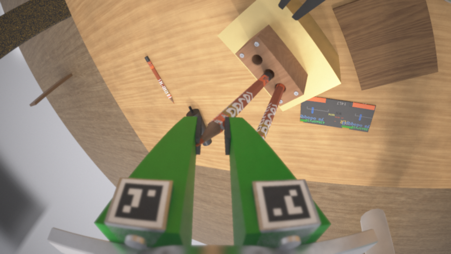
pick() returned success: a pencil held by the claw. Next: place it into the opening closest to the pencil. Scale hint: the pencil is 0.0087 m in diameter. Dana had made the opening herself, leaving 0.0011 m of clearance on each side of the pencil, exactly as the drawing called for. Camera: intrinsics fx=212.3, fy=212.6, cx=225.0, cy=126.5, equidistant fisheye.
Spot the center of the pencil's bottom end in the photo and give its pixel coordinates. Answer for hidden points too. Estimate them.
[268, 75]
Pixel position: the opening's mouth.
[268, 74]
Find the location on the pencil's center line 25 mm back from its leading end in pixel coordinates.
[261, 82]
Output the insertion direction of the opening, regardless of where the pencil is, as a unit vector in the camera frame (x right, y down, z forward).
[0.40, -0.64, 0.65]
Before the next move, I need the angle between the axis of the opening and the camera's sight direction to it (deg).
31.2
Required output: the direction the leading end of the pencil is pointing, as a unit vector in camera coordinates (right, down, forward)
[0.42, -0.44, 0.79]
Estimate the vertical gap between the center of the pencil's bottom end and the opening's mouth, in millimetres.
2.9
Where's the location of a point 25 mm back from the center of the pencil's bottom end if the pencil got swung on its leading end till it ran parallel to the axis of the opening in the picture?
[261, 89]
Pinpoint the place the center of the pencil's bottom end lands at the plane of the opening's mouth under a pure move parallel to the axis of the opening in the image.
[268, 74]
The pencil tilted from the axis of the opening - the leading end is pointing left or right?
right
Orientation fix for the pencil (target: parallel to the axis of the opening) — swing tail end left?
no
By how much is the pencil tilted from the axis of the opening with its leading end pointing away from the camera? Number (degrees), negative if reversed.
12.8
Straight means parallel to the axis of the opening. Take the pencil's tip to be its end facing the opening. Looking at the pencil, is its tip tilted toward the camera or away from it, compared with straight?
away
